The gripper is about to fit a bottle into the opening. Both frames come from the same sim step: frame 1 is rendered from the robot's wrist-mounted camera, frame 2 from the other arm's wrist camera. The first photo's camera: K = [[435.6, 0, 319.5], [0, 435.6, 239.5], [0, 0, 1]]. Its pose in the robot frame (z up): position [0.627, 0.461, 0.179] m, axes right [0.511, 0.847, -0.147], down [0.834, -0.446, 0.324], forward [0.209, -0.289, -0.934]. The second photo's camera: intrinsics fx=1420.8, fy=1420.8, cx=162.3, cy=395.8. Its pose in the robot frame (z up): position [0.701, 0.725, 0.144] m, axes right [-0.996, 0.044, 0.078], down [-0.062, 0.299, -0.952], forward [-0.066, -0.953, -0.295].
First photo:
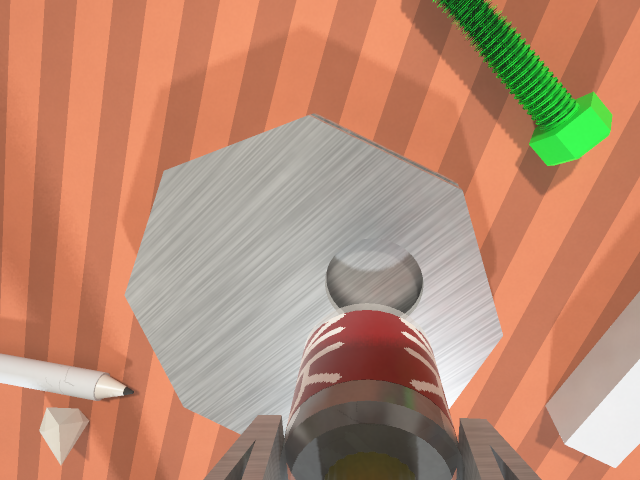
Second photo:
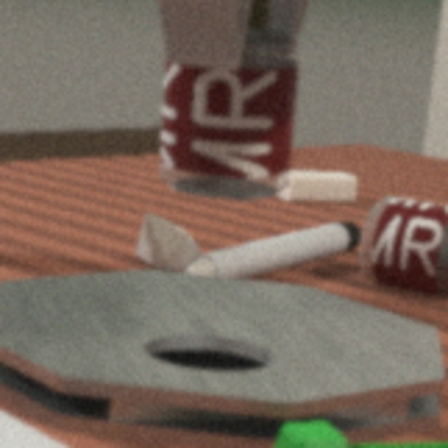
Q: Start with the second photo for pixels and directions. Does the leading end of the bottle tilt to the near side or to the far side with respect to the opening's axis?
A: far side
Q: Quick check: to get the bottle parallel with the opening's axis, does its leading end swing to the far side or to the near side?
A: near side
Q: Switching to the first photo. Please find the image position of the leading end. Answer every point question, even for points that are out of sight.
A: (367, 355)
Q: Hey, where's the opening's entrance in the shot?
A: (373, 284)
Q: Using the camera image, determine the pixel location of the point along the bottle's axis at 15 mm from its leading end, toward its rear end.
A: (368, 403)
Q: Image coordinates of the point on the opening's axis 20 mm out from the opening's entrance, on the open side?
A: (370, 319)
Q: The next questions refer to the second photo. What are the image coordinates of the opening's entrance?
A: (209, 352)
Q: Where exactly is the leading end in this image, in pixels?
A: (223, 187)
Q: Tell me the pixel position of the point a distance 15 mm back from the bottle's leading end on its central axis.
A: (228, 114)
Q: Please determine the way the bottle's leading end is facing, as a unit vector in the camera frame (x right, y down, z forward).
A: [-0.05, 0.94, 0.35]
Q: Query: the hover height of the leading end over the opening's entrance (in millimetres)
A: 35
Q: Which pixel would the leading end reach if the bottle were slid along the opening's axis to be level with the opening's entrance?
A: (208, 352)
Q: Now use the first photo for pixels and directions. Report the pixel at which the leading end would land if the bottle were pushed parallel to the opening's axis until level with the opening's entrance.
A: (372, 285)
